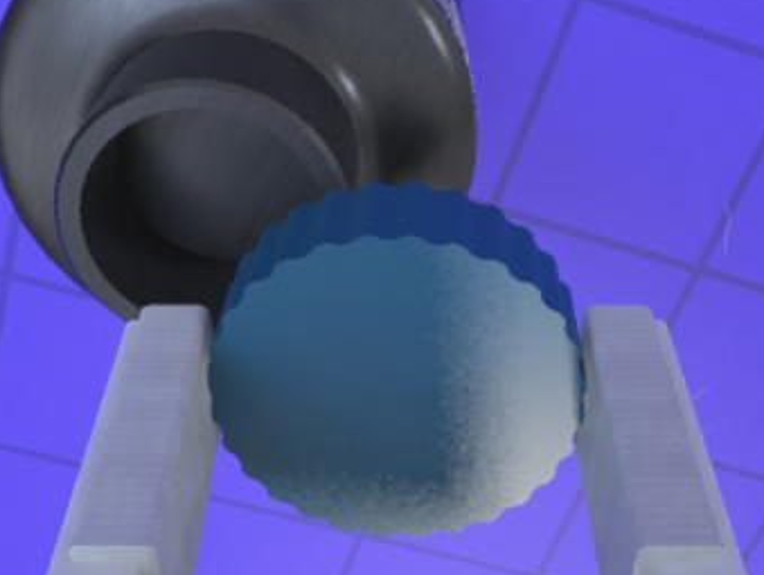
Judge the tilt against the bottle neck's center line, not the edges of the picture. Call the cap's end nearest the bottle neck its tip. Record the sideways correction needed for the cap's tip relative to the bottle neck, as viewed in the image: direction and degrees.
Left, 2°
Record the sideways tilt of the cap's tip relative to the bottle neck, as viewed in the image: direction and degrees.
Right, 2°
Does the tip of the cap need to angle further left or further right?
Further left
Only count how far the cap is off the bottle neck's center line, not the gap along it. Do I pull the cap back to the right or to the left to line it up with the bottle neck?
left
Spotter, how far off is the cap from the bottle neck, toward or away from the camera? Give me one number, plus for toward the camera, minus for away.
-9 mm
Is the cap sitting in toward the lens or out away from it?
out
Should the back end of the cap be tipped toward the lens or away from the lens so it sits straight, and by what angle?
Toward the lens, 3°
